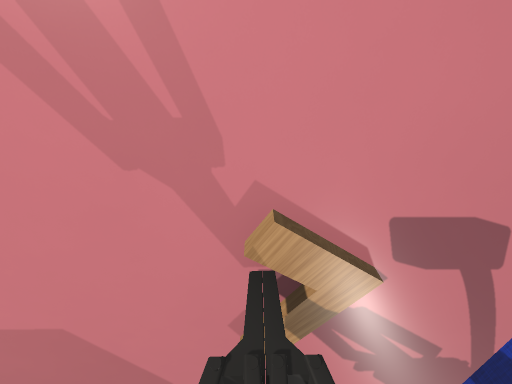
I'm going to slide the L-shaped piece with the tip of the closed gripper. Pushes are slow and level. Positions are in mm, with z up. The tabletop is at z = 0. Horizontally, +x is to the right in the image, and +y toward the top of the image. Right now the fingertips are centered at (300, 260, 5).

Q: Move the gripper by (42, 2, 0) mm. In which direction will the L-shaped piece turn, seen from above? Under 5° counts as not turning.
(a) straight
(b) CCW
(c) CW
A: c

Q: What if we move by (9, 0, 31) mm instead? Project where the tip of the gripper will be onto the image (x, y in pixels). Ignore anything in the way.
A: (281, 330)

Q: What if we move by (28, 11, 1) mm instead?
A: (309, 266)

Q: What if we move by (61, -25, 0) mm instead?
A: (351, 301)
